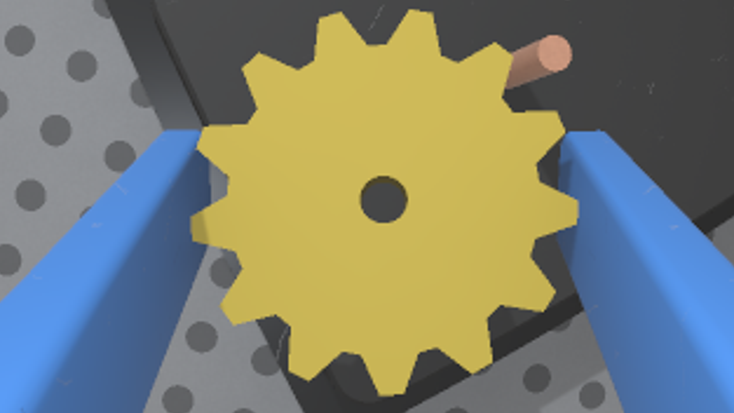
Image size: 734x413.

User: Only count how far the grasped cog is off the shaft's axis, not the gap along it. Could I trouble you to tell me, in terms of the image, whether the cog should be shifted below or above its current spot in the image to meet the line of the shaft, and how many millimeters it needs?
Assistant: Above, 14.9 mm
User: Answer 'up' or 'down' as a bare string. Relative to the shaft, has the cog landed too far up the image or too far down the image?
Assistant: down
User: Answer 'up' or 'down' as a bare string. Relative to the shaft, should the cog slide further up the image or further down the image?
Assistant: up
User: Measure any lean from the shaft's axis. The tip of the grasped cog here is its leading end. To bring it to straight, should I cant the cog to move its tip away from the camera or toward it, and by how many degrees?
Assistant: Tip toward the camera, 11°
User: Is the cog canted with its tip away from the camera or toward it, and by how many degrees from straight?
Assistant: Tip away from the camera, 11°
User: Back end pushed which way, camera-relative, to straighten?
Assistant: Away from the camera.
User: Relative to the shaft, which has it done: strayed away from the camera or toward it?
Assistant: toward
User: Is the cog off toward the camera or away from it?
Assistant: toward
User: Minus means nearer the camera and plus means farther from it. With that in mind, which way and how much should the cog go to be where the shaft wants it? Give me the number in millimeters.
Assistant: +35.3 mm
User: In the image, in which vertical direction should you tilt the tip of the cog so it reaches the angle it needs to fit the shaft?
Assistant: Up
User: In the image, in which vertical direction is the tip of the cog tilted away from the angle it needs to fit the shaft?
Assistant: Down
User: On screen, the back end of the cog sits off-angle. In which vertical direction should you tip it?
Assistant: Down
